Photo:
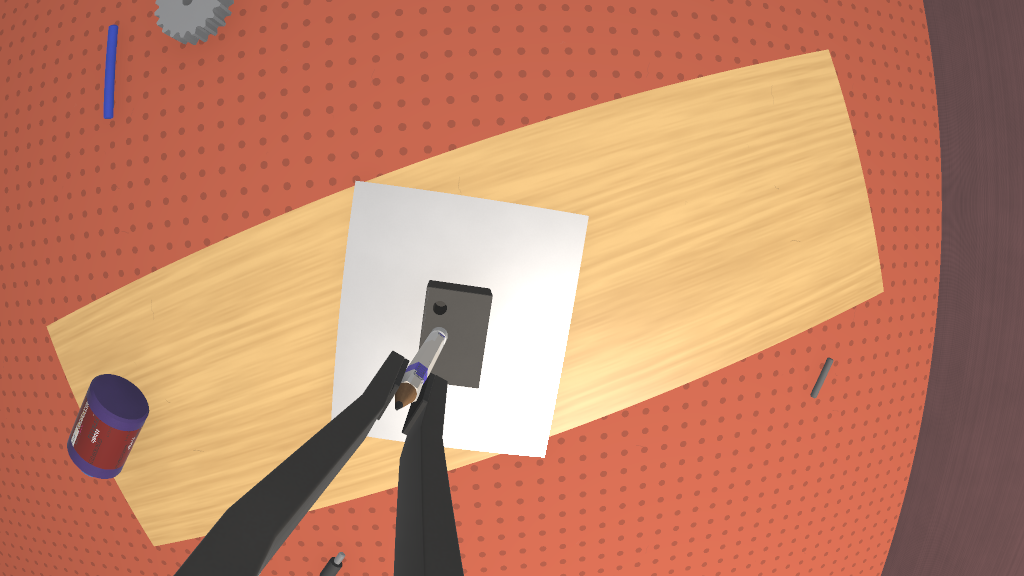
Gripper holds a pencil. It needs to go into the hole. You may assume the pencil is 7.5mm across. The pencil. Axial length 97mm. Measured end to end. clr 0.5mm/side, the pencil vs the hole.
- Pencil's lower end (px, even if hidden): (439,334)
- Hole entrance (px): (439,308)
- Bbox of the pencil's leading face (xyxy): [433, 328, 445, 340]
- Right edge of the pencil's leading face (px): (445,334)
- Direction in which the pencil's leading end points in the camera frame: [-0.01, -0.12, 0.99]
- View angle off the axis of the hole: 11.1°
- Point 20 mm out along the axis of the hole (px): (438,314)
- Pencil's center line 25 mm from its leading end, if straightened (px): (437,350)
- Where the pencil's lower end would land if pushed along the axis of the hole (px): (444,300)
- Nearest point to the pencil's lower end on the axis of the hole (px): (433,344)

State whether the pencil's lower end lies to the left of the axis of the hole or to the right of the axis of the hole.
Right

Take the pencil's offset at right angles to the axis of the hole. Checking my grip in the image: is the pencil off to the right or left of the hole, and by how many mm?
Right, 2.7 mm

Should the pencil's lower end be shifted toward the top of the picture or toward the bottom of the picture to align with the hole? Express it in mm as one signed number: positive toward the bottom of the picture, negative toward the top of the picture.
4.3

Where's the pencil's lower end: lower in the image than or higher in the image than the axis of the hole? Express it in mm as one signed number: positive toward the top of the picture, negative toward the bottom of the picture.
4.3

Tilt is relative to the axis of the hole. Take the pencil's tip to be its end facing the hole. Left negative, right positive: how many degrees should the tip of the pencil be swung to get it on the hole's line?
-4.7°

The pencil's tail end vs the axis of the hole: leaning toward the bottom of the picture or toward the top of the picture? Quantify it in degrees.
2.2° up

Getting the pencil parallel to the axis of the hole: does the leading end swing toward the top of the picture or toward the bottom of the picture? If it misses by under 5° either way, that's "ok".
ok
